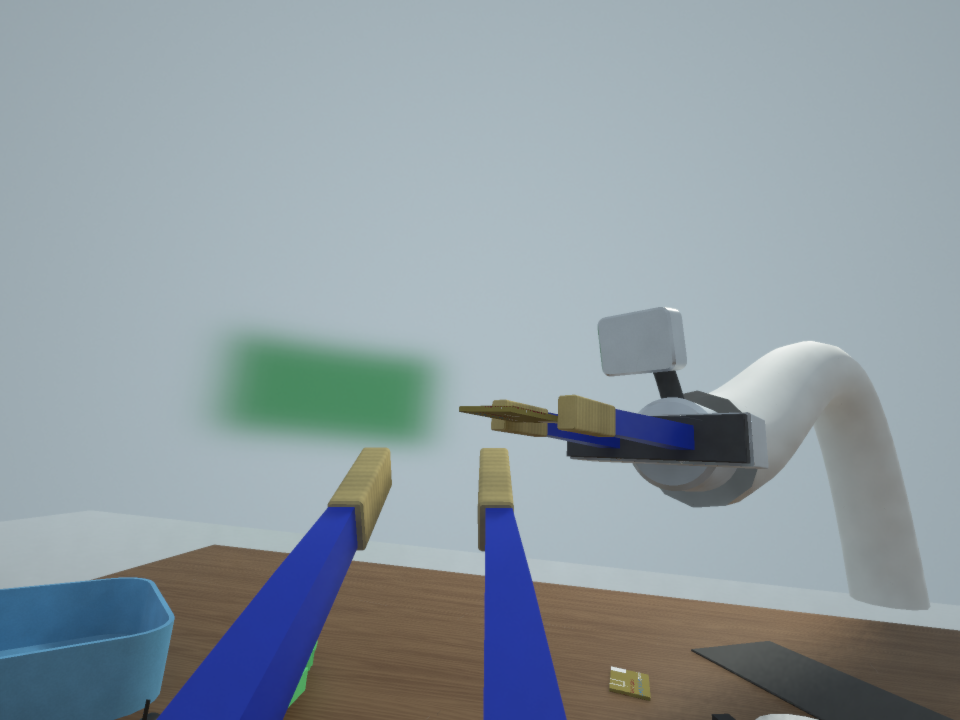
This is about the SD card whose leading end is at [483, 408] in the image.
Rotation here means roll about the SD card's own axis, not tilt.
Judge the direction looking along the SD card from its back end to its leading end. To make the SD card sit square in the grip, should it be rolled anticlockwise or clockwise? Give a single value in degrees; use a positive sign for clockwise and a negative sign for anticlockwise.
2
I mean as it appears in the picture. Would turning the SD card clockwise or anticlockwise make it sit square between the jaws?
anticlockwise
